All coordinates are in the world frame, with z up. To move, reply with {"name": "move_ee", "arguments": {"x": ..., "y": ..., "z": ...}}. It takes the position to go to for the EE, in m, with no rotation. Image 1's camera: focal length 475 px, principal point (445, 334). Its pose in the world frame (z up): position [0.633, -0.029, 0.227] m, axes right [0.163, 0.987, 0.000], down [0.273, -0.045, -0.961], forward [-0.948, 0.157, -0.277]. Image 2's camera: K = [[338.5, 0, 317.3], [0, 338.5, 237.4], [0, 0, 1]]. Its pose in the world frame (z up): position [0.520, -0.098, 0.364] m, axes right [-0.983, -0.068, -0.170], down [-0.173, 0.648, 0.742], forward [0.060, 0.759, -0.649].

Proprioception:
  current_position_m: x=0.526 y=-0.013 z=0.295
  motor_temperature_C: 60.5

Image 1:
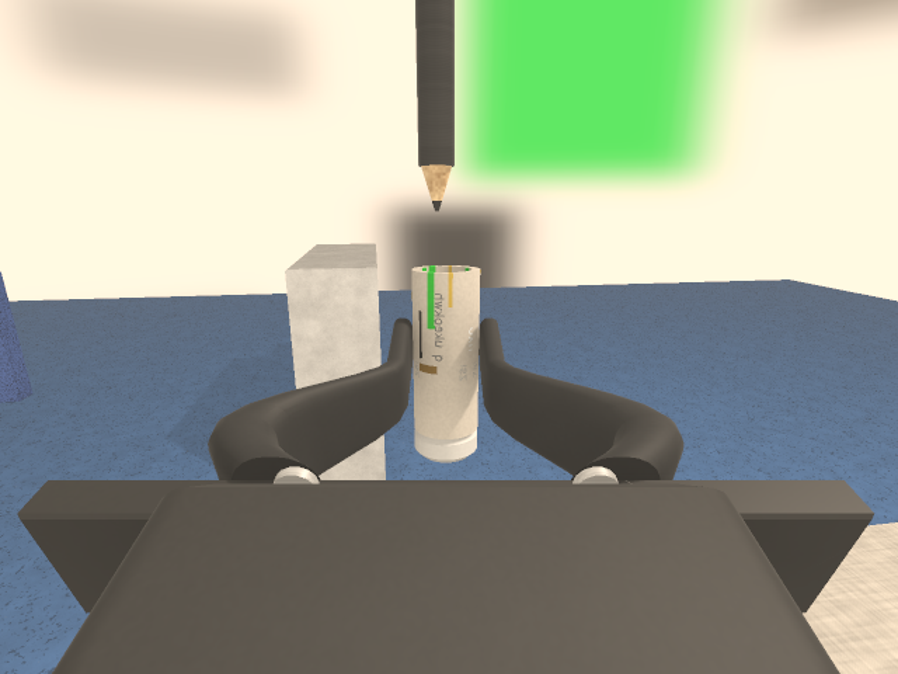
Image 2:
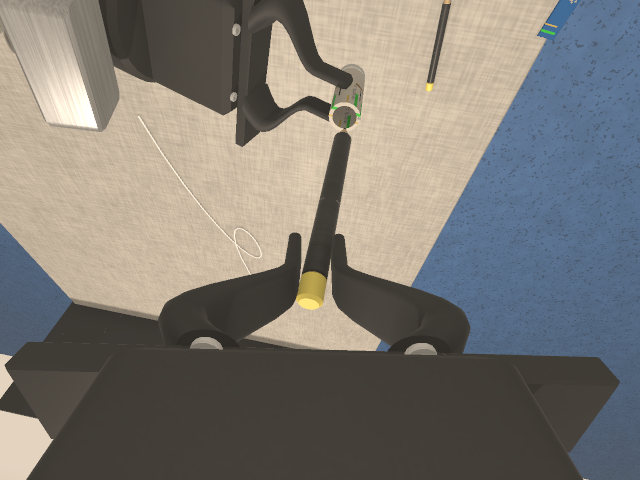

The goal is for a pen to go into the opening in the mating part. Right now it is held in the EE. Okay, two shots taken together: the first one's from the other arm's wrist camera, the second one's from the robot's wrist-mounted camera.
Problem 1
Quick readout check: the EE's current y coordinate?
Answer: -0.013 m
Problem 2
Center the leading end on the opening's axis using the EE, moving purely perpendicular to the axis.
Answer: {"name": "move_ee", "arguments": {"x": 0.527, "y": -0.011, "z": 0.295}}
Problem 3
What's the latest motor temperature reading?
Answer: 60.5 C
